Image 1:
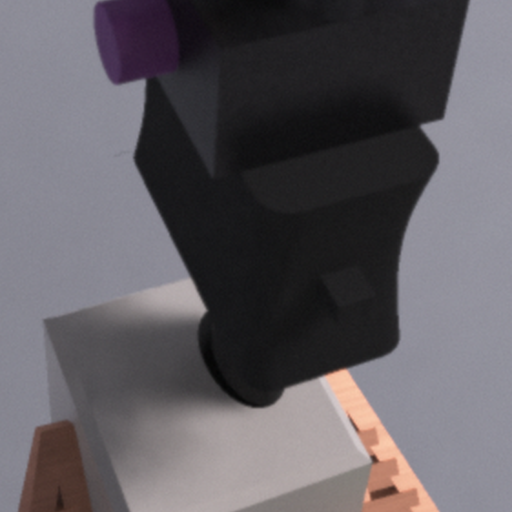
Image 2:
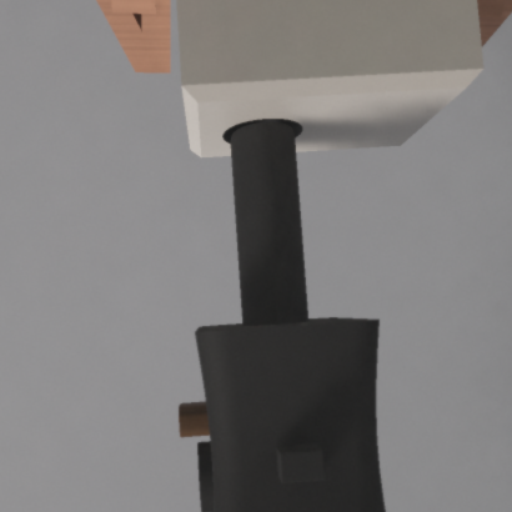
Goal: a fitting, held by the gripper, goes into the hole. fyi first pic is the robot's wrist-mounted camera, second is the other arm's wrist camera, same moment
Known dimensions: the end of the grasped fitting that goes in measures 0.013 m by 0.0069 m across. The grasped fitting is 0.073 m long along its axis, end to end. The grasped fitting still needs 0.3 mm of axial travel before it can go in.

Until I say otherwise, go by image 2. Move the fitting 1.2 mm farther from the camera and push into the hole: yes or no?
Yes. It's already straight, so go ahead.
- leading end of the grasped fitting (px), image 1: (246, 360)
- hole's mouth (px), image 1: (241, 354)
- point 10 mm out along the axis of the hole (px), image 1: (246, 297)
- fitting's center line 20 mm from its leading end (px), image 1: (258, 239)
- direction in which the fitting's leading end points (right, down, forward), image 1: [-0.05, 0.75, 0.66]
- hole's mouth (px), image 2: (262, 133)
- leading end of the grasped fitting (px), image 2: (262, 134)
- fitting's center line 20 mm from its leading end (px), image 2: (275, 323)
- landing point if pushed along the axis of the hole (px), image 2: (261, 131)
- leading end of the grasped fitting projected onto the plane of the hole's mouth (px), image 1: (246, 361)
